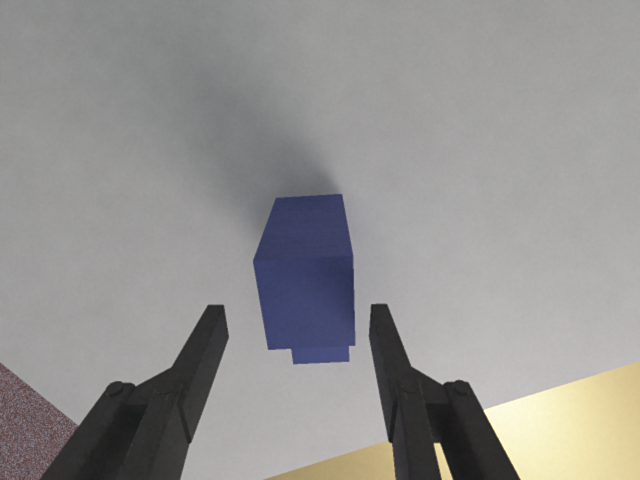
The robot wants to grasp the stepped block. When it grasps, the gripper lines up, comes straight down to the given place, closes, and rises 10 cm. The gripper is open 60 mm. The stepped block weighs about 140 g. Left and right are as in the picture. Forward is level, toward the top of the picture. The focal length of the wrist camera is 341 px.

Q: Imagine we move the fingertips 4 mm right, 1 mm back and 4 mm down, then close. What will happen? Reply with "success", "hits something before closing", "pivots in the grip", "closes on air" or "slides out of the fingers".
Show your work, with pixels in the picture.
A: Open fingertips: [238, 316] and [377, 316]
Their height above the table: 64 mm
Way in: clear.
The fingers overlap it by 8 mm from their tips.
Width at the pads: 37 mm
Once gripped, the pads press on it head-on.
Weight: about 140 g
Center of mass: [312, 277], 2 mm horizontally from the middle of where it's gripped
The pads can hold that.
Answer: success
